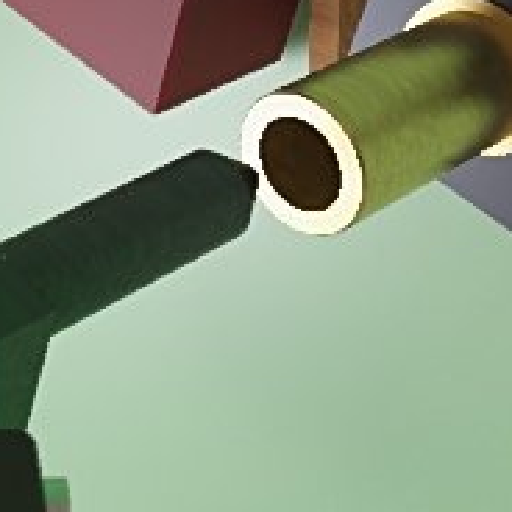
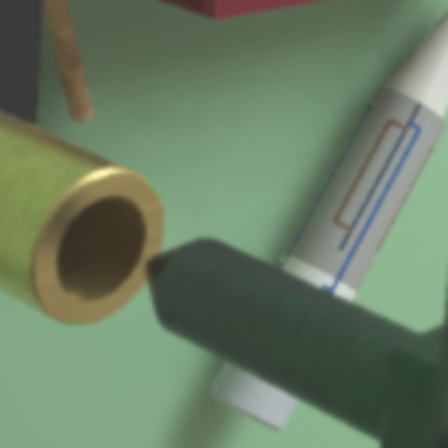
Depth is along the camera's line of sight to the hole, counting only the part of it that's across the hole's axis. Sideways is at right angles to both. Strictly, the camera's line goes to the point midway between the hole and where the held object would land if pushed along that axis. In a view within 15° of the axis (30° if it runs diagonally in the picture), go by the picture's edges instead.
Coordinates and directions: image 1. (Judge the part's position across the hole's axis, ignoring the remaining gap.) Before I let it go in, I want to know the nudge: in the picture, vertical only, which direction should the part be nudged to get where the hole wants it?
Down

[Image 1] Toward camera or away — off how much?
1 mm away from the camera.

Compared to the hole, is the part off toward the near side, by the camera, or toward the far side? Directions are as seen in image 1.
Toward the far side, 1 mm.

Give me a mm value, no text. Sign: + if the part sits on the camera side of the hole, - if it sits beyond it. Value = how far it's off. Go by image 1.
-1
